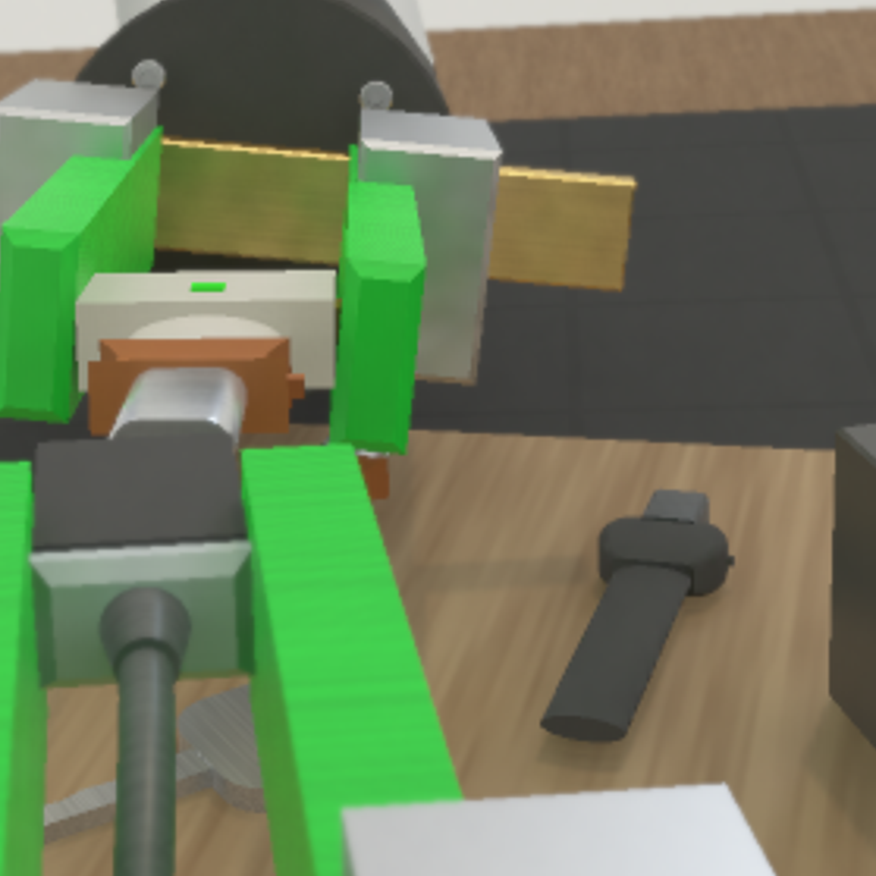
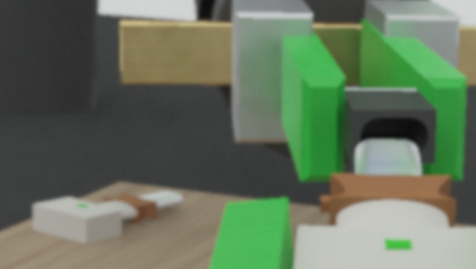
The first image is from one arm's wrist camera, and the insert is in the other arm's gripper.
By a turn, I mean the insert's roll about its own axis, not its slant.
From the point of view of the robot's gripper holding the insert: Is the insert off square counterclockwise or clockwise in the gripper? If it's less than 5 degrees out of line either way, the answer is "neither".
clockwise
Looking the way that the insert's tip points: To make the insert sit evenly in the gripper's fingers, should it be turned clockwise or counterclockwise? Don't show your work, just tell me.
counterclockwise
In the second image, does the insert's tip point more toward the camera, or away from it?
away
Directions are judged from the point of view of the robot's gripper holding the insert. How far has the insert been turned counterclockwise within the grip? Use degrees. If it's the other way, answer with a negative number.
-6
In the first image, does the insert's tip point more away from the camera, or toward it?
toward
